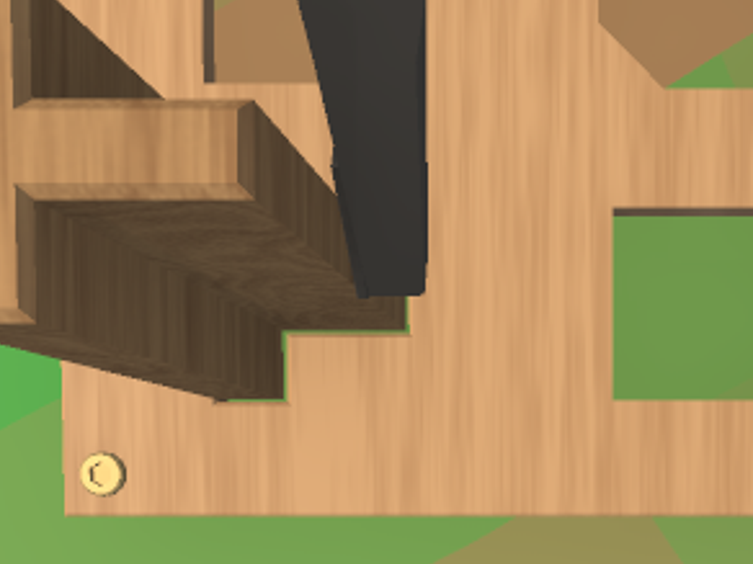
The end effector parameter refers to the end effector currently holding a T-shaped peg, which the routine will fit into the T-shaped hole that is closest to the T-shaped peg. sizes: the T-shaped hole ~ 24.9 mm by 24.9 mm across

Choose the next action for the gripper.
It's lined up and straight, so push it straight in.
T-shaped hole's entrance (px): (312, 304)
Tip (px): (311, 303)
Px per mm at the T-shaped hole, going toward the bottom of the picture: 7.8
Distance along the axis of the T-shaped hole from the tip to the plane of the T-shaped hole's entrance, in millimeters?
Unclear from nearly end-on: probably 0 to 4 mm. A look from the side would help.
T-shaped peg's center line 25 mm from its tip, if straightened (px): (266, 274)
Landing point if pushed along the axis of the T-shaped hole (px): (311, 304)
